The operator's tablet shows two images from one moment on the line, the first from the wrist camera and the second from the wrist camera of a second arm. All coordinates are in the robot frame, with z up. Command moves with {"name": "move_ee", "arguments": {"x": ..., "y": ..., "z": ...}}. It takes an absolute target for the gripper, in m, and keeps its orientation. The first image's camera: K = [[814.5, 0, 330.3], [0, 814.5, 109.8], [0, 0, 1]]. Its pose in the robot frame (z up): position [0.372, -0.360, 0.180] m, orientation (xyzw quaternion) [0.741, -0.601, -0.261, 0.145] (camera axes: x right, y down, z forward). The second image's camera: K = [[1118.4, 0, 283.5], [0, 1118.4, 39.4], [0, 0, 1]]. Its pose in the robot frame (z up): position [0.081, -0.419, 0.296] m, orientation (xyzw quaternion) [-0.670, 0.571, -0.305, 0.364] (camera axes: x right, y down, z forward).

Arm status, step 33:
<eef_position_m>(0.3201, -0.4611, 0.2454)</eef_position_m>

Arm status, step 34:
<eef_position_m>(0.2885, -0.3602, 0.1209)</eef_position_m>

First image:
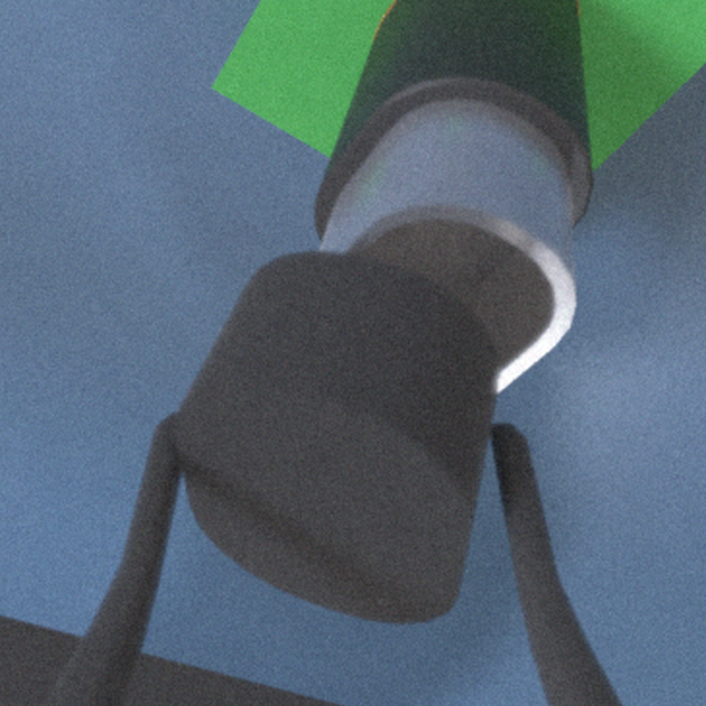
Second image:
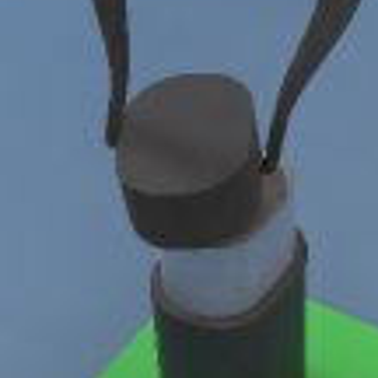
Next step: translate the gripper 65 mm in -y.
{"name": "move_ee", "arguments": {"x": 0.2885, "y": -0.4252, "z": 0.1209}}
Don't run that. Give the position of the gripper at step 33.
(0.3201, -0.4611, 0.2454)
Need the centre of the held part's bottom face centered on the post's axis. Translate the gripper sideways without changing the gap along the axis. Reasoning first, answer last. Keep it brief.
Now at (0.2885, -0.3602, 0.1209)
Move by (0.0052, -0.0061, 0.0000)
x: 0.2885 + 0.0052 = 0.2937
y: -0.3602 - 0.0061 = -0.3663
z: 0.1209 + 0.0000 = 0.1209
=> {"name": "move_ee", "arguments": {"x": 0.2937, "y": -0.3663, "z": 0.1209}}
